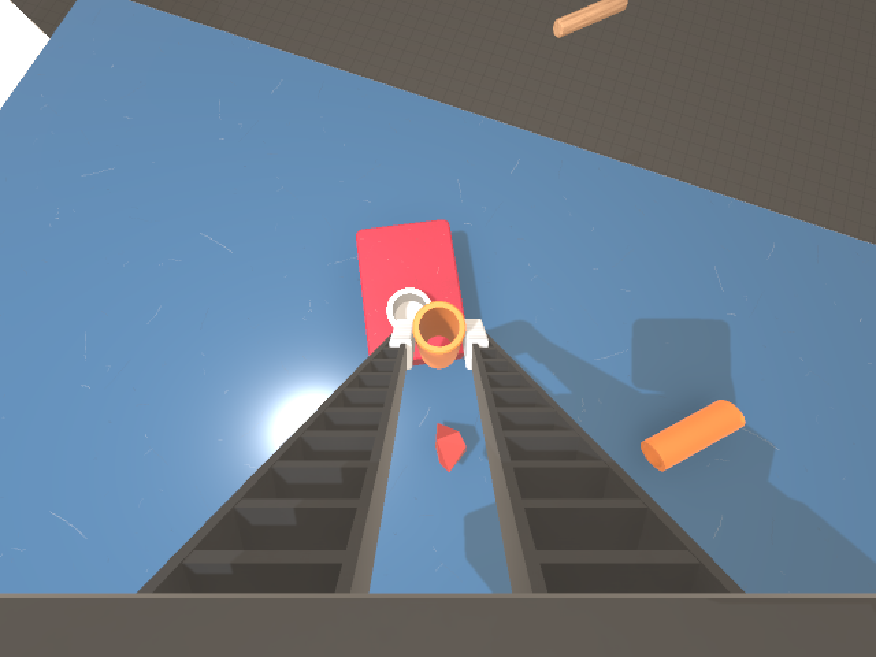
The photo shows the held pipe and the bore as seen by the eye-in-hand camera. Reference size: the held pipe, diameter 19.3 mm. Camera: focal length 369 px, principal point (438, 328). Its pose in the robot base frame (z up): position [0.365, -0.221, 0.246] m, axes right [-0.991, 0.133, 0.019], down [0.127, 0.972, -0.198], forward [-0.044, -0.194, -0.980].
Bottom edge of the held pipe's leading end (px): (438, 368)
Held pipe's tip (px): (438, 349)
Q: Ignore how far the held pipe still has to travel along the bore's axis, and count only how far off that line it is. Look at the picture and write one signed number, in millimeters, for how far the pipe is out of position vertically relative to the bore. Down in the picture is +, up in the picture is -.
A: +25 mm
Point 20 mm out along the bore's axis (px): (407, 300)
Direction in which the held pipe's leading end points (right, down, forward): [0.00, 0.20, 0.98]
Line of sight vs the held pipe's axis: 8.1 degrees
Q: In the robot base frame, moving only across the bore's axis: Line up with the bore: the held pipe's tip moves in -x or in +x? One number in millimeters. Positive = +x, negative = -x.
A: 13
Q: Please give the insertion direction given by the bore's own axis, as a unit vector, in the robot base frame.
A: [0.00, 0.00, -1.00]
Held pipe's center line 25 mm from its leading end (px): (438, 342)
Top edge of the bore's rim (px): (409, 293)
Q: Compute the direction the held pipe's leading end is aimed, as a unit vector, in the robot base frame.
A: [-0.02, 0.00, -1.00]
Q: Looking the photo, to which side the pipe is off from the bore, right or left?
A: Right
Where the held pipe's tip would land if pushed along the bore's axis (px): (438, 353)
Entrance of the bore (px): (409, 309)
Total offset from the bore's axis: 30 mm
